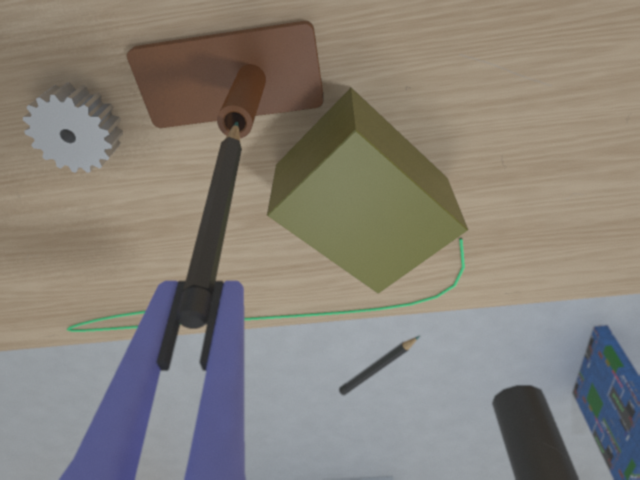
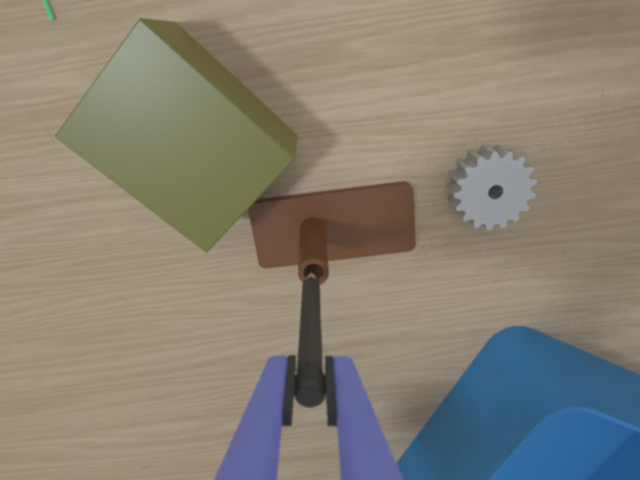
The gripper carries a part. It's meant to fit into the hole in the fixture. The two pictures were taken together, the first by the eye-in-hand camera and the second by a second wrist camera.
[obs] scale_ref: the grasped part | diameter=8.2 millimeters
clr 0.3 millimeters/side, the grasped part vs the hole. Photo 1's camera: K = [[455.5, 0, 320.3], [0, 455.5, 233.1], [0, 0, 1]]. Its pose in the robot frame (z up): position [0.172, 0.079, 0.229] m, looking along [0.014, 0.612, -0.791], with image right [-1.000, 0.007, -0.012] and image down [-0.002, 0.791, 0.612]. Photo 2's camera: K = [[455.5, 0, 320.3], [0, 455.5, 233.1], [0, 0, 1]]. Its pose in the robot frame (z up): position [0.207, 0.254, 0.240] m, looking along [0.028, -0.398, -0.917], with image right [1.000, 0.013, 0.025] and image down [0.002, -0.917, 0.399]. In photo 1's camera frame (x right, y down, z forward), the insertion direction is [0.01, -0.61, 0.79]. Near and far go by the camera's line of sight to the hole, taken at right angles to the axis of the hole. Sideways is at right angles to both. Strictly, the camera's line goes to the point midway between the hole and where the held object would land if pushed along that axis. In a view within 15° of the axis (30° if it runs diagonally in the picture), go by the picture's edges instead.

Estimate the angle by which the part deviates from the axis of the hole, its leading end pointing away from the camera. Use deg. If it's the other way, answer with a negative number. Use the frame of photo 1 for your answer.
-8

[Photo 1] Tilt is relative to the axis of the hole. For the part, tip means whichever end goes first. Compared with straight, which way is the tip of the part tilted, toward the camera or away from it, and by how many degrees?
Toward the camera, 8°

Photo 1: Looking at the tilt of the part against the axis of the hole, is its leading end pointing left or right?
left
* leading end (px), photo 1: (236, 122)
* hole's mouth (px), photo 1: (234, 122)
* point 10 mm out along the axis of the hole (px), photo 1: (230, 133)
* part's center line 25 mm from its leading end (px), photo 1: (228, 161)
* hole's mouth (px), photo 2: (313, 273)
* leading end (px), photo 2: (311, 273)
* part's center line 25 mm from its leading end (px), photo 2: (311, 294)
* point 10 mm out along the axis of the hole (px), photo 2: (313, 284)
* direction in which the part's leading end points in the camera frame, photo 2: [-0.02, -0.25, 0.97]
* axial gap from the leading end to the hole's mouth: 0.2 mm
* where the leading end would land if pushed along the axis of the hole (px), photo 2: (311, 272)
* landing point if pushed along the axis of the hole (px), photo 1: (236, 122)
